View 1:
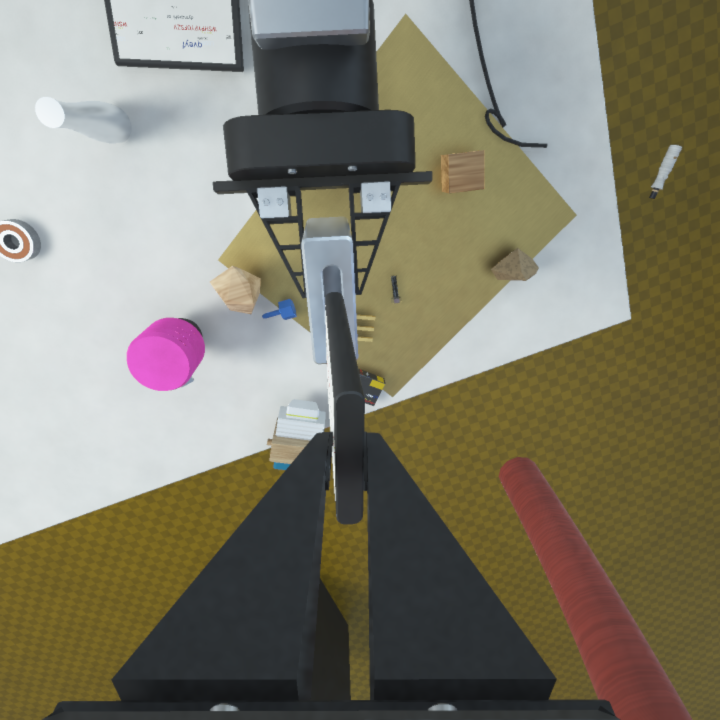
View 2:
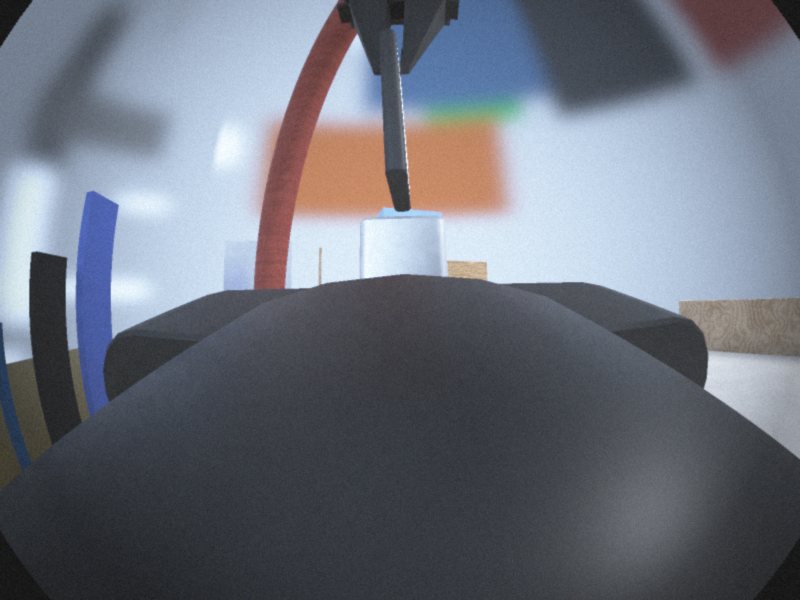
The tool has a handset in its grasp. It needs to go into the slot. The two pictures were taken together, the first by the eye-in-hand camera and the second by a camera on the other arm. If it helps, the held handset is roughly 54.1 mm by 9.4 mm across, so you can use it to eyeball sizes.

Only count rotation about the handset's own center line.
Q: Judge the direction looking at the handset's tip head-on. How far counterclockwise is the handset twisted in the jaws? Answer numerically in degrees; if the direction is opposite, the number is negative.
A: 0
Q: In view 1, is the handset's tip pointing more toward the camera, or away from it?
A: Away
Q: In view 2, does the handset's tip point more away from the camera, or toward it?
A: Toward
